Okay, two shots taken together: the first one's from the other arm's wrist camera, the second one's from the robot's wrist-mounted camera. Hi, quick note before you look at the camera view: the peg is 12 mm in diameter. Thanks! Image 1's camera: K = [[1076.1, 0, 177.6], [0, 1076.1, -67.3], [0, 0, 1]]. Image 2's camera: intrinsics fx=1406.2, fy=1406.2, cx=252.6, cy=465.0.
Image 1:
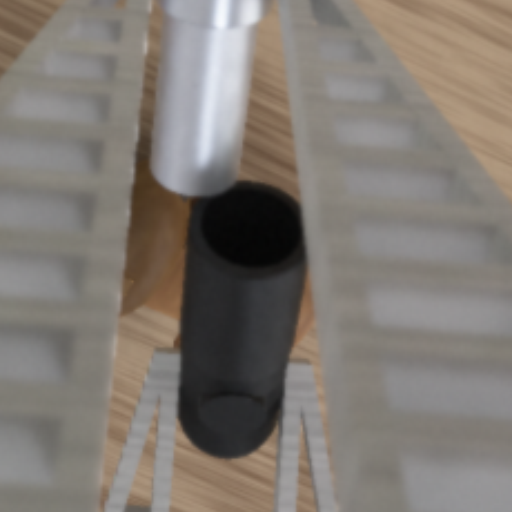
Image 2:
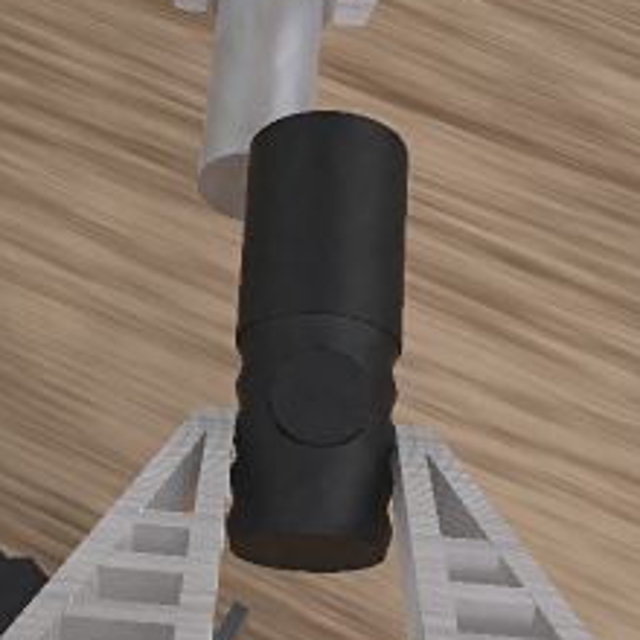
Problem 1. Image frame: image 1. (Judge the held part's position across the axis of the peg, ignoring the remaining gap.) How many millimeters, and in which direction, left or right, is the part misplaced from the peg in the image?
8 mm, right
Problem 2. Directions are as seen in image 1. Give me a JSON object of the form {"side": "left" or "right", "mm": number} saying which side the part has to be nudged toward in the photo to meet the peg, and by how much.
{"side": "left", "mm": 8}
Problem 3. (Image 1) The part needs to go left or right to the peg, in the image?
Left
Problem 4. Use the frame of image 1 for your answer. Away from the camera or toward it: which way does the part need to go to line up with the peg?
away
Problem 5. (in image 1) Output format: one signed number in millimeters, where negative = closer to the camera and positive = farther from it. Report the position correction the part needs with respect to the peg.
8
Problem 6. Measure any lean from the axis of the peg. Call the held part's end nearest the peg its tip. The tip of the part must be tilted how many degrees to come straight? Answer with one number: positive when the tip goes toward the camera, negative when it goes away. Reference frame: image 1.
-8.1°
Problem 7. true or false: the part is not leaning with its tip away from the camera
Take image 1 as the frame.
true
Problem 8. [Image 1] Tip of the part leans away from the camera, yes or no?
No
